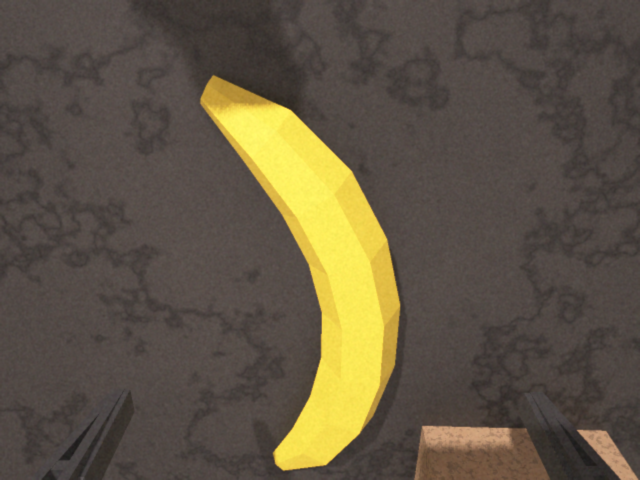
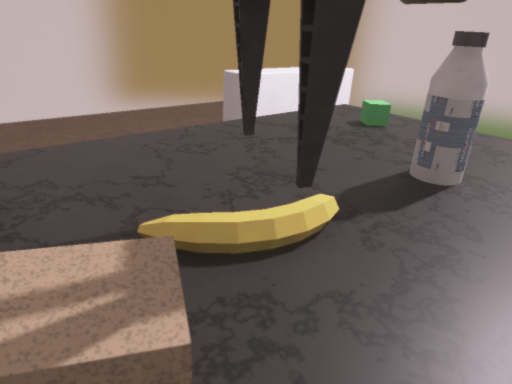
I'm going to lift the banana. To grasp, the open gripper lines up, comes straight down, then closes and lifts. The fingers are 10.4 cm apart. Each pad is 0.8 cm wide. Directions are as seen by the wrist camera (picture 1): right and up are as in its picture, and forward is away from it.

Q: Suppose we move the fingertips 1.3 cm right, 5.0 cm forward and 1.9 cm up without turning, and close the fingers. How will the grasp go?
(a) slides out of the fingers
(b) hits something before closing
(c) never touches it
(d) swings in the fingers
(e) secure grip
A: e

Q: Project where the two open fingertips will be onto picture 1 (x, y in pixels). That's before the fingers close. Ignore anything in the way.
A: (218, 306) and (500, 307)

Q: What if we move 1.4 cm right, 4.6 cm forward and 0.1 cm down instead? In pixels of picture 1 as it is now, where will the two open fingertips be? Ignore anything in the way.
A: (218, 361) and (507, 363)

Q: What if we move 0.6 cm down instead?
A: (133, 423) and (521, 426)

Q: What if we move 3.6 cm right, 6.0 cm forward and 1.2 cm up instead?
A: (283, 320) and (551, 322)

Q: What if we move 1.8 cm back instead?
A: (103, 425) and (553, 429)

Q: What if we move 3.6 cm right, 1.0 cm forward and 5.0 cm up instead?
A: (270, 214) and (632, 215)
